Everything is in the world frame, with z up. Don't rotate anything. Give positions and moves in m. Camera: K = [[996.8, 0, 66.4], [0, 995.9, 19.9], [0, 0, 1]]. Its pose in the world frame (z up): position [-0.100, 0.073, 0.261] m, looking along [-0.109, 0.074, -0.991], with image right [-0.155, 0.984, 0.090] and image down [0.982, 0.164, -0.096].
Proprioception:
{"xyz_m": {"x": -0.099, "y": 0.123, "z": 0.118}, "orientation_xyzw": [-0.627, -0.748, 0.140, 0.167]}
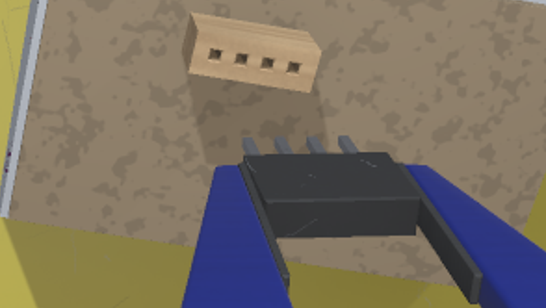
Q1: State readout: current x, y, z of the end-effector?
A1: {"x": -0.099, "y": 0.123, "z": 0.118}

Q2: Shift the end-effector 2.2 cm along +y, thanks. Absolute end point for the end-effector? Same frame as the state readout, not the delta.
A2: {"x": -0.099, "y": 0.145, "z": 0.118}
